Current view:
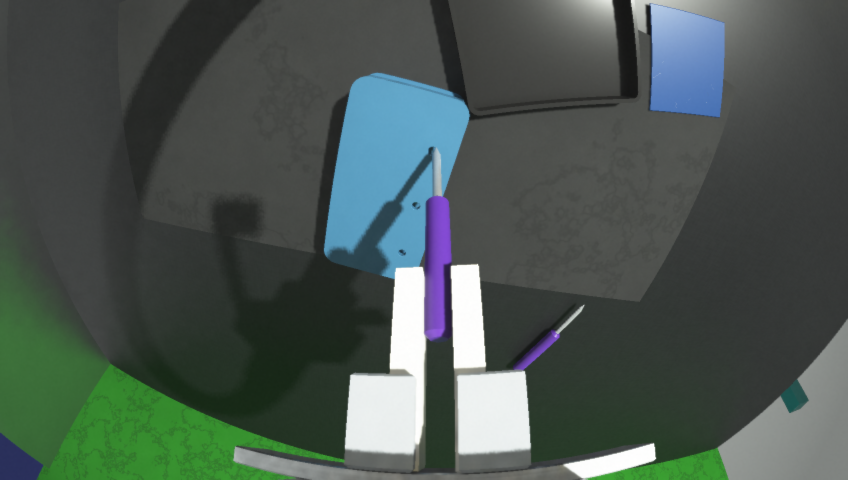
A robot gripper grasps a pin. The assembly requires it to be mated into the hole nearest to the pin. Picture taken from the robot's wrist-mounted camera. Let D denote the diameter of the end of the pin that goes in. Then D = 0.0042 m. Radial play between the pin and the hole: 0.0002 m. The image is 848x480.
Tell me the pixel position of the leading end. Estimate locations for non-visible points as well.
(436, 147)
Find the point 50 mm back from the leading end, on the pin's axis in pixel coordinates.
(437, 223)
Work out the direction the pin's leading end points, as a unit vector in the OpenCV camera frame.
[0.01, -0.81, 0.58]
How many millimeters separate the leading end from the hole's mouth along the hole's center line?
0.3 mm
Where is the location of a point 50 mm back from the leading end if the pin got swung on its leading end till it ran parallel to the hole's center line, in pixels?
(432, 185)
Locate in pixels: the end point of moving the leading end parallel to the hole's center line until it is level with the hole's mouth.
(436, 147)
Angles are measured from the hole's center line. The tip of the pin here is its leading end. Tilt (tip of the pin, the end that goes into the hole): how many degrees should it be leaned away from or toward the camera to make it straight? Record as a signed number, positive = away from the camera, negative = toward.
21°
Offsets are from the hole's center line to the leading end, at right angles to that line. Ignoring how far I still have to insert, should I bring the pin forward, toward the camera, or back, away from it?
I should bring it back.
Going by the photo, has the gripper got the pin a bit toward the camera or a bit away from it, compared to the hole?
A bit toward the camera, 2.2 mm.
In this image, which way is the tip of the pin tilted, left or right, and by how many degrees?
Left, 5 degrees
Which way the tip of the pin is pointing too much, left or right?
It points too much to the left.
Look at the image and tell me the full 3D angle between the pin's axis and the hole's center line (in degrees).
22°
